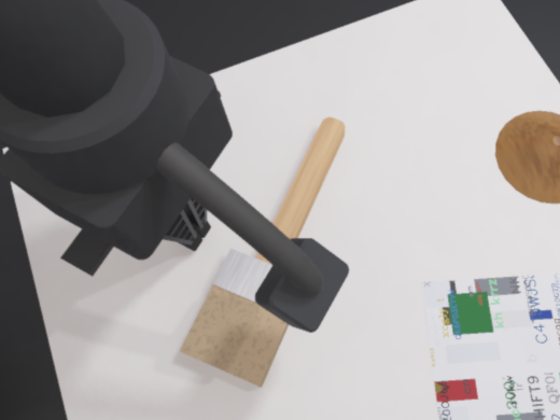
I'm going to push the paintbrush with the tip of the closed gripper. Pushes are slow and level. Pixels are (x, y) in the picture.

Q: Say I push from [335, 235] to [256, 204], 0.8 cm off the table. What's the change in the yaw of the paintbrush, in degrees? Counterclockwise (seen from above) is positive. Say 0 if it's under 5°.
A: 29

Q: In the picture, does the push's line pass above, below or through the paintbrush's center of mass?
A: Above it

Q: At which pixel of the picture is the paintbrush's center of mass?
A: [269, 265]
